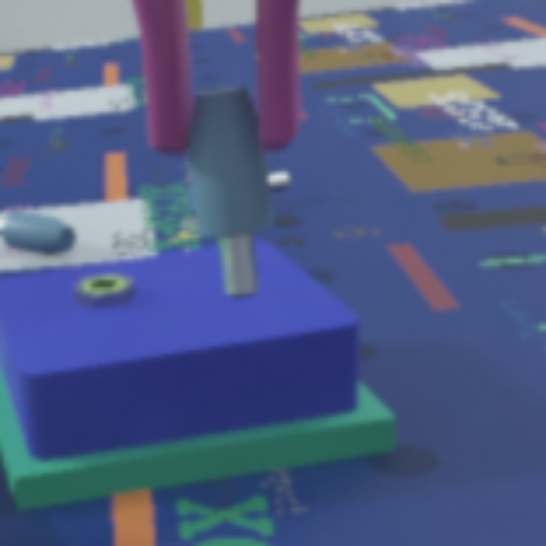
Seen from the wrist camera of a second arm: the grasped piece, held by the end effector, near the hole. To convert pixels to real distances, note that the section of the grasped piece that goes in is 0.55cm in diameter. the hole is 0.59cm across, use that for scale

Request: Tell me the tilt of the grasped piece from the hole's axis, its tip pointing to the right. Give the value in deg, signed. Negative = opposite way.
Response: 3

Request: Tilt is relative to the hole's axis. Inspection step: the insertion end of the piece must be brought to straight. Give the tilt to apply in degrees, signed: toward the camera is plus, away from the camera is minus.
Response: -9°

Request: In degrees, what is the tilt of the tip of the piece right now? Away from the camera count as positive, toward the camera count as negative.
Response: -9°

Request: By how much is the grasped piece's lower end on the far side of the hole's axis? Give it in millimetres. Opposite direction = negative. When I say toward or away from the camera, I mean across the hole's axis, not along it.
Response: -42.5
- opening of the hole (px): [103, 284]
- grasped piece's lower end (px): [242, 295]
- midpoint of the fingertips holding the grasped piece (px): [225, 145]
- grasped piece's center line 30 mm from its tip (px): [222, 109]

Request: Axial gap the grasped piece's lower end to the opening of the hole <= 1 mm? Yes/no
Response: no
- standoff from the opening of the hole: 11.9 mm
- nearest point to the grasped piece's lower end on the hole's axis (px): [98, 228]
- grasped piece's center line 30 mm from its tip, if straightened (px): [234, 112]
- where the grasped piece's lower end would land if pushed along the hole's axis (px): [245, 362]
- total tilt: 9°
